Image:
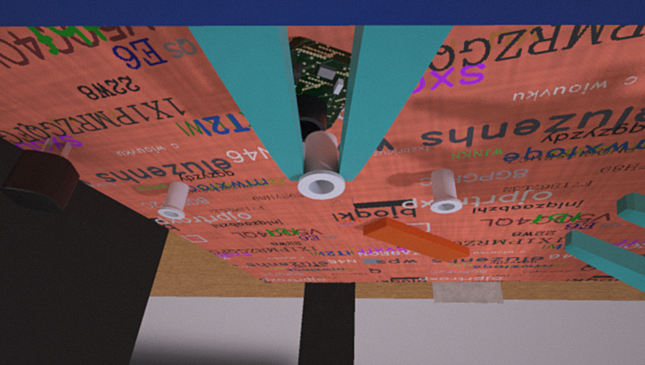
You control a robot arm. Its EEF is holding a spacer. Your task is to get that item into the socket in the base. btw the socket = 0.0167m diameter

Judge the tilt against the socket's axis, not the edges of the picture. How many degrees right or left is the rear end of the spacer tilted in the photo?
3° right.

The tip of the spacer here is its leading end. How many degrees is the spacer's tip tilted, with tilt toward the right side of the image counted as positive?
-3°

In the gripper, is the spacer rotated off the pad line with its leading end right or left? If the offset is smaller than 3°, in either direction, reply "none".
none

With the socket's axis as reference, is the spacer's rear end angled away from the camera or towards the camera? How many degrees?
Towards, 5°

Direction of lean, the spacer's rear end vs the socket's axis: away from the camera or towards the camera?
Towards

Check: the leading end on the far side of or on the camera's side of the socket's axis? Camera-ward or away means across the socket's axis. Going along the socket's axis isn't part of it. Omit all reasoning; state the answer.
Camera's side

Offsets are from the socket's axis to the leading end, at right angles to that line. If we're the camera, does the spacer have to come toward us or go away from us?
away from us

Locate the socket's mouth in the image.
(305, 130)

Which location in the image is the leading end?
(321, 141)

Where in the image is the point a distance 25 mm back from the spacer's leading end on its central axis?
(321, 182)

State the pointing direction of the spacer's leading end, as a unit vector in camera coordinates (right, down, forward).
[-0.01, -0.83, 0.56]

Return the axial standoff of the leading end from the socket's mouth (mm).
10 mm

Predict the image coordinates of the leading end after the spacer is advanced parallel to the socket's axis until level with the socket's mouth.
(322, 126)

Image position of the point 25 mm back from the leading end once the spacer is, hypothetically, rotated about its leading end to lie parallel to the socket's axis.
(317, 184)

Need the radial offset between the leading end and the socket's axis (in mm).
10 mm
